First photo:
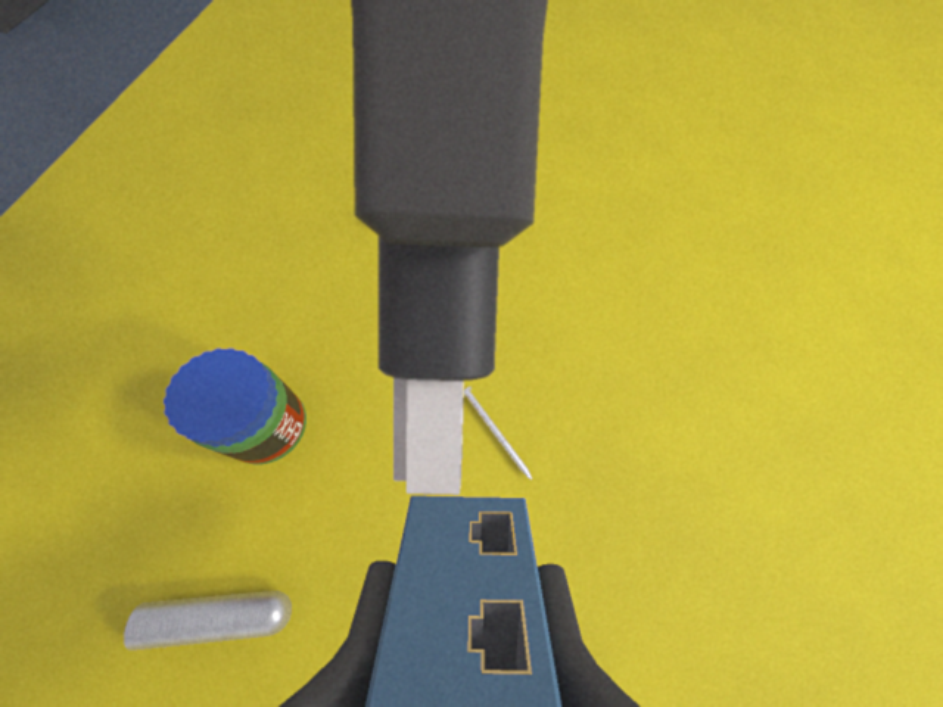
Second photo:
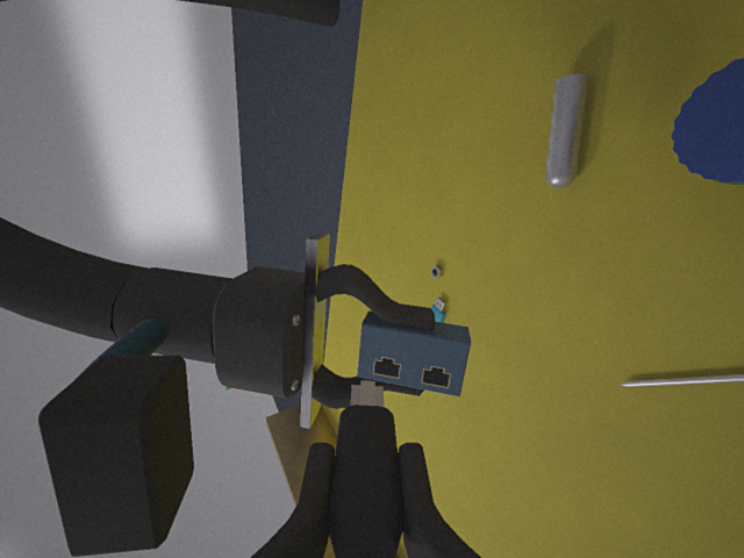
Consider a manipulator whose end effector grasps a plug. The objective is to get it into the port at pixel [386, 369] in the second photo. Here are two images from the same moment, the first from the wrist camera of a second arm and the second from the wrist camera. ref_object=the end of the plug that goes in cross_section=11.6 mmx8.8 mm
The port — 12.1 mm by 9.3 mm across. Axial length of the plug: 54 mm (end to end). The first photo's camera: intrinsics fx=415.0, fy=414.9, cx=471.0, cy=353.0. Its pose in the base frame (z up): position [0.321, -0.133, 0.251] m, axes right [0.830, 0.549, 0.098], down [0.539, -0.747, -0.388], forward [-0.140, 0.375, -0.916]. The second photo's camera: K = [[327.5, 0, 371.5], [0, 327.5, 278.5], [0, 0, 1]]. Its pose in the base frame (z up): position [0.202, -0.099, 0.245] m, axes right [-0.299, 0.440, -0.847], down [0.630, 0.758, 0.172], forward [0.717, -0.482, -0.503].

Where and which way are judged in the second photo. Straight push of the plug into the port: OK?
No. Swing the plug's rear end 12 degrees left, pivoting on its tip. Shift the plug 5.1 mm right and 10.5 mm away from the camera. Then slide it straight in.
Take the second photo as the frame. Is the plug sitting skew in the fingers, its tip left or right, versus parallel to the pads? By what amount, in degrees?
0 degrees
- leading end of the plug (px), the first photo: [436, 474]
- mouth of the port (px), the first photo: [503, 634]
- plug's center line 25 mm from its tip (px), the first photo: [440, 290]
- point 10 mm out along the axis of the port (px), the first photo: [506, 591]
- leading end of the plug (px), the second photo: [366, 392]
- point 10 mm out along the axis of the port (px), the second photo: [383, 380]
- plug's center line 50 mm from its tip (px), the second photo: [365, 532]
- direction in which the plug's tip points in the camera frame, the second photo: [-0.01, -0.31, 0.95]
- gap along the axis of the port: 35.6 mm
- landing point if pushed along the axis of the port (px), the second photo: [382, 347]
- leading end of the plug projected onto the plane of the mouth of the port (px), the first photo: [438, 652]
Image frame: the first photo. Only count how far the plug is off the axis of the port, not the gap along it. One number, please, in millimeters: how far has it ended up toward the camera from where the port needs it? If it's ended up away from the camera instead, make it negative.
+3.6 mm
